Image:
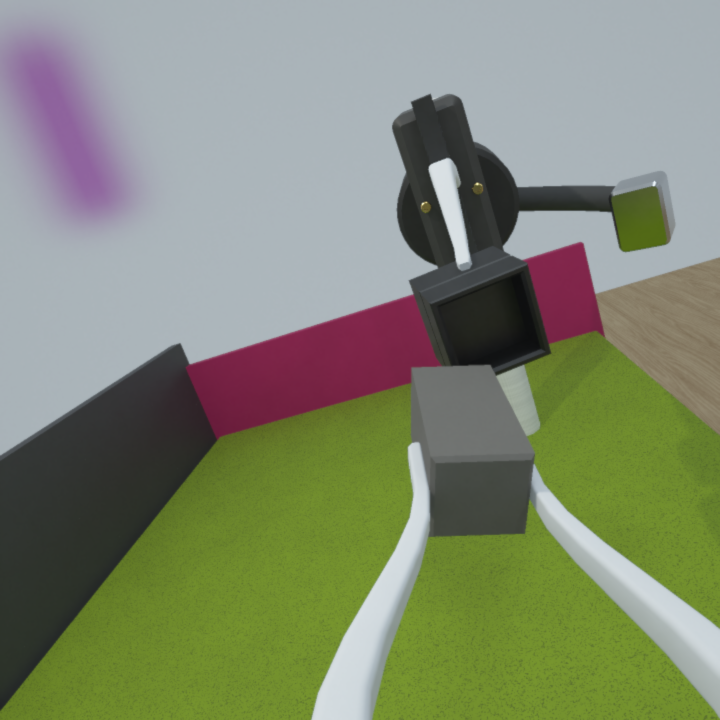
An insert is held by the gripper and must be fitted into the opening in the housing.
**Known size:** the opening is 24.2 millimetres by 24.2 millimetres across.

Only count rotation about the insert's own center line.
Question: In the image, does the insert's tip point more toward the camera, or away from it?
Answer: away
